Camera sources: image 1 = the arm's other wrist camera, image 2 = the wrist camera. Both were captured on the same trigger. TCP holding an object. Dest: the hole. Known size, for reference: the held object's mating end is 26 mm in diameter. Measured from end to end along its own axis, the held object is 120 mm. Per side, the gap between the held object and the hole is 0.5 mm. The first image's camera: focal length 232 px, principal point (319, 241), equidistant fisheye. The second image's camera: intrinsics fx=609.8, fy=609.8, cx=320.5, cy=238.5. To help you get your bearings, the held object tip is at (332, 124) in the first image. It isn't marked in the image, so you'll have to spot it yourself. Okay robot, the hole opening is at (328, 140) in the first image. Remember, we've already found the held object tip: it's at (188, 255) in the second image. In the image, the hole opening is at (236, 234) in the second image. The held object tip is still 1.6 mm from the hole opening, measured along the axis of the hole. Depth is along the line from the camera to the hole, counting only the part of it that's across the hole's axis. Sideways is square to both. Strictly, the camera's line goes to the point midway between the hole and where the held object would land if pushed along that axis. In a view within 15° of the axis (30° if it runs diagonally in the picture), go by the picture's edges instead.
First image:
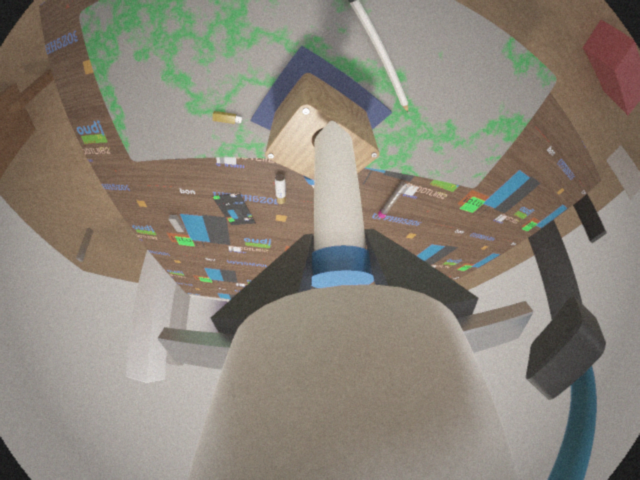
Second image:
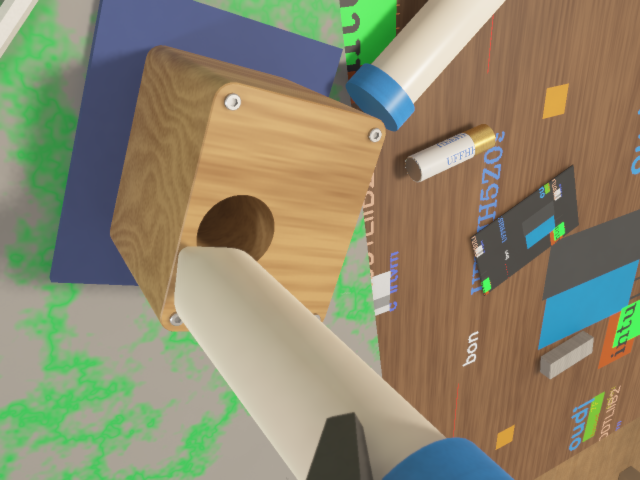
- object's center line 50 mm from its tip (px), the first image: (335, 170)
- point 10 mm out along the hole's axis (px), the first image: (328, 147)
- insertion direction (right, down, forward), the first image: [-0.02, -0.88, 0.48]
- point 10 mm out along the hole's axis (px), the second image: (249, 247)
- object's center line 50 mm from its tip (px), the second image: (262, 339)
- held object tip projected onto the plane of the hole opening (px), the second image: (186, 253)
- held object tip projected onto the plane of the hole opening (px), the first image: (331, 123)
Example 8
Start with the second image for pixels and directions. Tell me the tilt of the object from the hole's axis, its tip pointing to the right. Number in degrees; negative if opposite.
-2
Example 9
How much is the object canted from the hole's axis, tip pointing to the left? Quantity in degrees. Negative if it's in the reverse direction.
2
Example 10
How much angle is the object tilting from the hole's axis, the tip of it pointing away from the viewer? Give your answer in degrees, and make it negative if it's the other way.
-1
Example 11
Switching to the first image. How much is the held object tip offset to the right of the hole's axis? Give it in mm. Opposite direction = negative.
4.3
